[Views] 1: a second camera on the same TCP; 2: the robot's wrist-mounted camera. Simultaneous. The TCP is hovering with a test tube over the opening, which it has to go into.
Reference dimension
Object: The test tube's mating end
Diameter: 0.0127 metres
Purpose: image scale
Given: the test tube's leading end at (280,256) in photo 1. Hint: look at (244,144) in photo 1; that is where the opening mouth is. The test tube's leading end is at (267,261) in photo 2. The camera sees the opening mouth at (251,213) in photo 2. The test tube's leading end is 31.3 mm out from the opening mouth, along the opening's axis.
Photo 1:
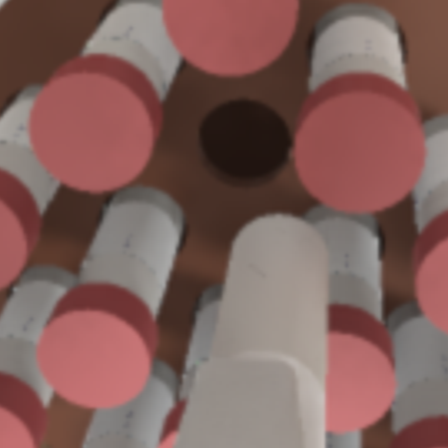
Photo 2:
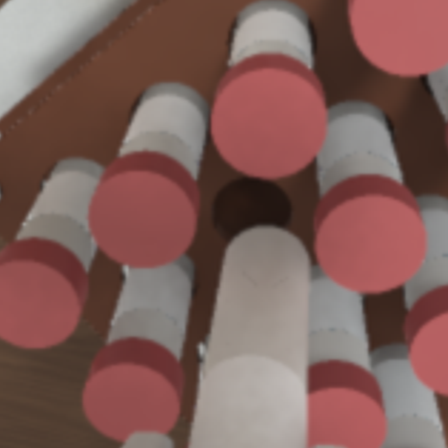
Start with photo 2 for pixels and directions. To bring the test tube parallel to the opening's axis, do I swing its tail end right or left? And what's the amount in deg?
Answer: right, 2°
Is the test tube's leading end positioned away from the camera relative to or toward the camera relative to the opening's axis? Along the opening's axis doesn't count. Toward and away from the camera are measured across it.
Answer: toward
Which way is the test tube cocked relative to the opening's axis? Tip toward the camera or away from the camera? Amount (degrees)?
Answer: 0°
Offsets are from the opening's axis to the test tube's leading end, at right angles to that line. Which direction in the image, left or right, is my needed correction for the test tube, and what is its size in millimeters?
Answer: Left, 2.9 mm
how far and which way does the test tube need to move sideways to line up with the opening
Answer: 2.9 mm left
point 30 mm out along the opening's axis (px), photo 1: (225,230)
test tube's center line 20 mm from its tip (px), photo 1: (271,332)
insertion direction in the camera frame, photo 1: [0.13, -0.42, 0.90]
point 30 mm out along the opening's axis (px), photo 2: (246,297)
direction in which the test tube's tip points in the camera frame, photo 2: [0.12, -0.45, 0.88]
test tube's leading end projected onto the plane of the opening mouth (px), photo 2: (269,178)
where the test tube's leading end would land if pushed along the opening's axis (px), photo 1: (290,162)
